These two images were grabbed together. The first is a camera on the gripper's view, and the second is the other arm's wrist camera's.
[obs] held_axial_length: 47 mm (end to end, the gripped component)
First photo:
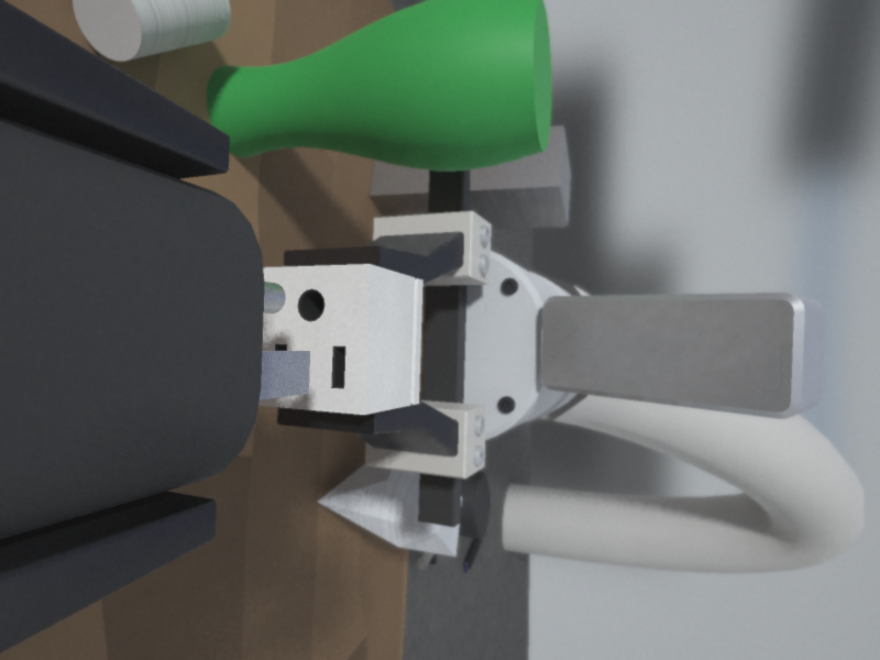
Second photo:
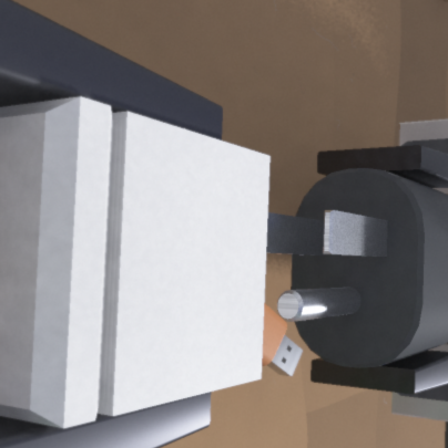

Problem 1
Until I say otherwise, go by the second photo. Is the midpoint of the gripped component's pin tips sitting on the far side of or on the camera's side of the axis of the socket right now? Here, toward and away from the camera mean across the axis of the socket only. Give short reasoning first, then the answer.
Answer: The second photo: tip at [289, 266], socket at [188, 264]
The first photo: tip at [273, 336], socket at [309, 337]
Let g be the gap along the axis, d the offset away from the second photo's camera, and s the offset downward in the second photo
s ≈ -0.2 mm
In the second photo it looks 13.5 mm out along the axis: 0.72 g - 0.69 d = 13.5
In the first photo it looks 5.4 mm out along the axis: 0.58 g + 0.81 d + 0.01 s = 5.4
Solving: g = 14.9 mm, d = -4.0 mm
Answer: Camera's side

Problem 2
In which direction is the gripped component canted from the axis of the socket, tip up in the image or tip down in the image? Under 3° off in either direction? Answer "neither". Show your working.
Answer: Tip at [289, 266]
30 mm back along its center line: [383, 267]
If it were straight, that would be at [383, 269]
The difference has a component of 1.6 px up in the image
At about 5.04 px/mm, that's 1.6 / 5.04 = 0.3 mm
Its tail end leans asin(0.3 / 30) = 1° that way, so its tip points down in the image
Answer: neither

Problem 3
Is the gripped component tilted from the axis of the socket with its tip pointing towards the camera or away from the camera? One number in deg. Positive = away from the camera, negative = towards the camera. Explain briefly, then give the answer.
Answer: Tip at [289, 266]
30 mm back along its center line: [383, 267]
If it were straight, that would be at [383, 269]
The difference has a component of 0.0 px towards the camera
At about 4.5 px/mm, that's 0.0 / 4.5 = 0.0 mm
Its tail end leans asin(0.0 / 30) = 0° that way
Answer: 0
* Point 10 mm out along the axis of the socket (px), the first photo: [273, 335]
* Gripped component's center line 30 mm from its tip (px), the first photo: [83, 331]
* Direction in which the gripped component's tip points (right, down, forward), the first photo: [0.39, 0.03, 0.92]
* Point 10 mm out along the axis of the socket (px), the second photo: [244, 266]
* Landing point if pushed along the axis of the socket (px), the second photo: [213, 263]
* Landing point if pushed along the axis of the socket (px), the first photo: [328, 338]
